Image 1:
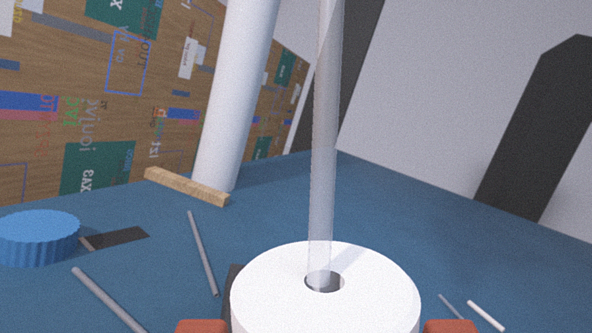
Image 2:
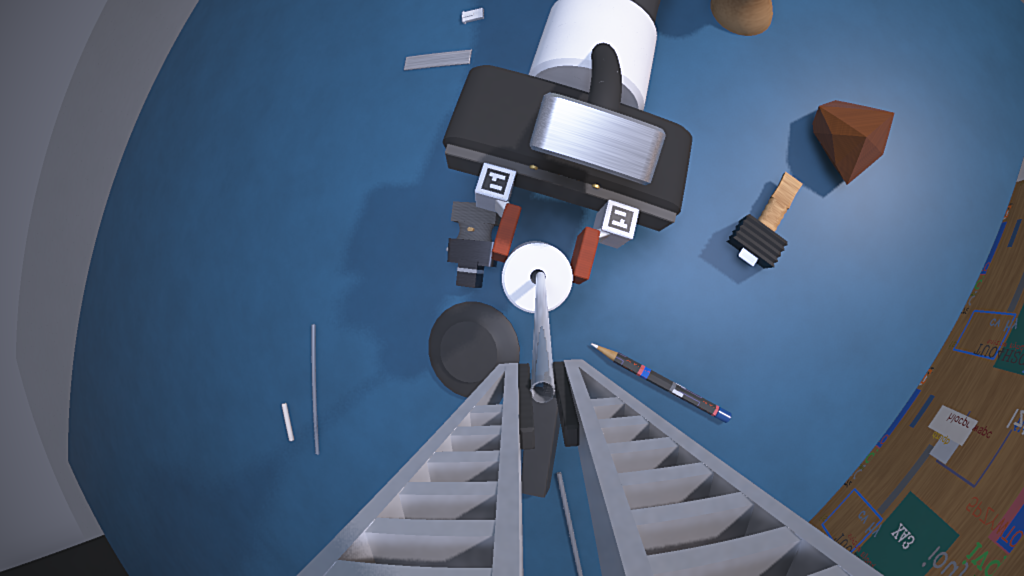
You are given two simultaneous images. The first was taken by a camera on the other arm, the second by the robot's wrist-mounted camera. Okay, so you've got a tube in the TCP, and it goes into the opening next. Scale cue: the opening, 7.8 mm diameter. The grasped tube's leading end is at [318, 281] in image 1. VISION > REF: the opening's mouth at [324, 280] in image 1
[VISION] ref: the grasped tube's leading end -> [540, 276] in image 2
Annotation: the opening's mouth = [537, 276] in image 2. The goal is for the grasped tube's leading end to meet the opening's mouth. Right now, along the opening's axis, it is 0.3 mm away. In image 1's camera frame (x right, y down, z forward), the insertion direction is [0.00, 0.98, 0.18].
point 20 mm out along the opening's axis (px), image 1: [325, 177]
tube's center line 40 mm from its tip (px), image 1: [328, 57]
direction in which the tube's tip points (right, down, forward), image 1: [-0.04, 0.99, 0.14]
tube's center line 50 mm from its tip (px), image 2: [541, 294]
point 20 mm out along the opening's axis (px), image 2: [539, 281]
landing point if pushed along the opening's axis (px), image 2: [540, 276]
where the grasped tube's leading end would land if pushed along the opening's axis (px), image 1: [318, 282]
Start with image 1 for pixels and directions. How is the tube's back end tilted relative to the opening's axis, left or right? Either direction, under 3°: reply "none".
none
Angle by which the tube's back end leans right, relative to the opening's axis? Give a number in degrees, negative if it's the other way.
2
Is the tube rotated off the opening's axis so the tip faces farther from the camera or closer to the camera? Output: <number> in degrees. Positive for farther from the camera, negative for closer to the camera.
-3
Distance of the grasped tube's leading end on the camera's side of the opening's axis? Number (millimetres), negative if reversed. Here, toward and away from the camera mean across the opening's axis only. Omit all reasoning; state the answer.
0.7
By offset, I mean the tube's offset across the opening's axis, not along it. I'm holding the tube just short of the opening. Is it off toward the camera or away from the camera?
It's off toward the camera.
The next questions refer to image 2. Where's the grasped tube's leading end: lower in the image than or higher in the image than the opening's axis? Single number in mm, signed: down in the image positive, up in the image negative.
-0.3
